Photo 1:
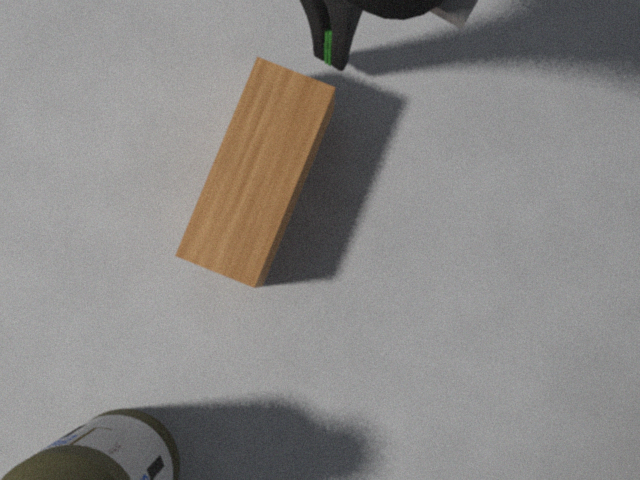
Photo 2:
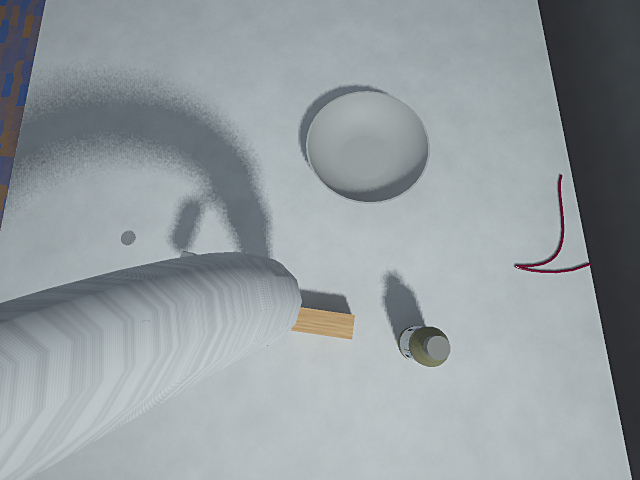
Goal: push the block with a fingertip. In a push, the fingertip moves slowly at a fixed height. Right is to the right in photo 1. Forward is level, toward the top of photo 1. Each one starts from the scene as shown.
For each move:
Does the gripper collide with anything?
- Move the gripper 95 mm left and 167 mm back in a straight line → Yes.
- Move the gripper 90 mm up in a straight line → No.
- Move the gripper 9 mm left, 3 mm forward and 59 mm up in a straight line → No.
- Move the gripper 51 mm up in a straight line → No.
